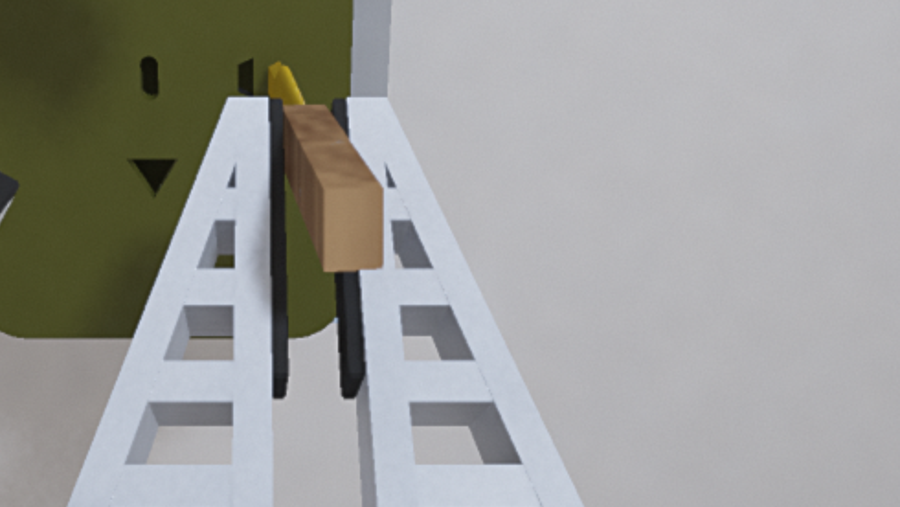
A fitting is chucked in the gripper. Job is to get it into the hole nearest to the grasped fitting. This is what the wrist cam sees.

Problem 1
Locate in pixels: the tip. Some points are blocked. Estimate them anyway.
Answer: [273, 79]
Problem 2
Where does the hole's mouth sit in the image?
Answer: [245, 78]
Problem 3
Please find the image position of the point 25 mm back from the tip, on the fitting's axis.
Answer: [296, 122]
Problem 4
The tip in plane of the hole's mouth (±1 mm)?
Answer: yes
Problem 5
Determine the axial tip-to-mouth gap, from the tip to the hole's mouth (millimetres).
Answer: 0.7
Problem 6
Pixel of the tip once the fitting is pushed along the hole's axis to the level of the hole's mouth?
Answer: [273, 77]
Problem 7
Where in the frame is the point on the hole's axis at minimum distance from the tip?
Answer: [245, 80]
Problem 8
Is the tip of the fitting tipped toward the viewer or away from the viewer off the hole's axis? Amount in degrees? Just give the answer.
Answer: 10 degrees away
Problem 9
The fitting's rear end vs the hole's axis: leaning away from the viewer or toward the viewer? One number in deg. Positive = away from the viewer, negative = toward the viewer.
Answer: -10
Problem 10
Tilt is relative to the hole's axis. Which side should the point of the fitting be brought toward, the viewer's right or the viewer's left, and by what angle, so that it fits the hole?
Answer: The viewer's right, 5°
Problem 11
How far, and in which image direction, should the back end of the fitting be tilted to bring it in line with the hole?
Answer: 5° to the left
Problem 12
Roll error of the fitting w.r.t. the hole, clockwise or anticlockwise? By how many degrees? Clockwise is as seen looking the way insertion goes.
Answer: 0 degrees
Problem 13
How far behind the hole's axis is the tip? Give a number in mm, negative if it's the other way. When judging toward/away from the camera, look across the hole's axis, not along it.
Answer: 0.0
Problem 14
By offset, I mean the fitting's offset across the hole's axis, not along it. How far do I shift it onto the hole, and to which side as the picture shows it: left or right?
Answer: 4.2 mm to the left
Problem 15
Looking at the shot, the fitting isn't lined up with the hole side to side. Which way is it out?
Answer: Right
